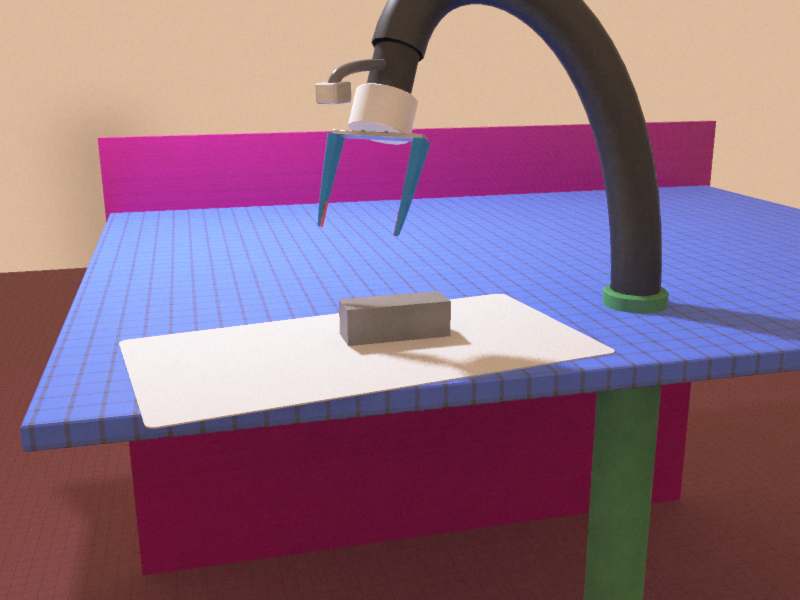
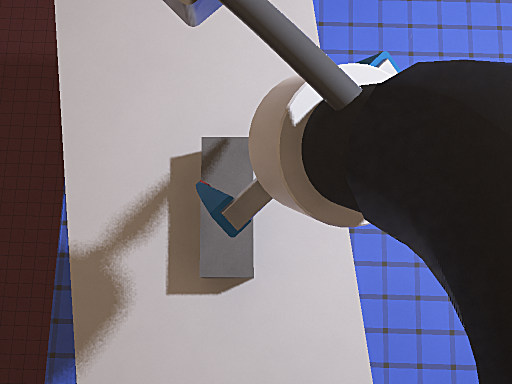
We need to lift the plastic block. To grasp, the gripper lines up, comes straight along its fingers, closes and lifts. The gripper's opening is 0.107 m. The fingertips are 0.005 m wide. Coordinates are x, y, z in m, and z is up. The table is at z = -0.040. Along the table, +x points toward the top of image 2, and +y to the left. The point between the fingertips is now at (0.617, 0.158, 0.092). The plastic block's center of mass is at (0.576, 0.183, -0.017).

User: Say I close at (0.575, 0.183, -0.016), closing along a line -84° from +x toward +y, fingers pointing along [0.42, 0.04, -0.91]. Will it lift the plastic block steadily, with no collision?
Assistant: Yes
